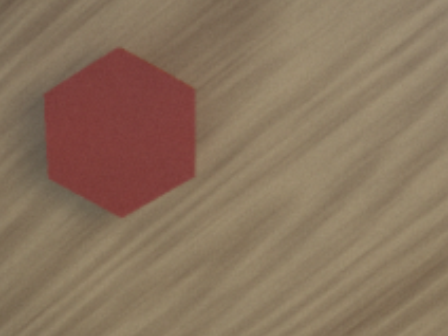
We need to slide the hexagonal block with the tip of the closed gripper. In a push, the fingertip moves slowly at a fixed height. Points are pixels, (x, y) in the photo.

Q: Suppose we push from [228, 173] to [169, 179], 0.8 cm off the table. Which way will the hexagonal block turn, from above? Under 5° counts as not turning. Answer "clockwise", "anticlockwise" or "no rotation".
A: clockwise
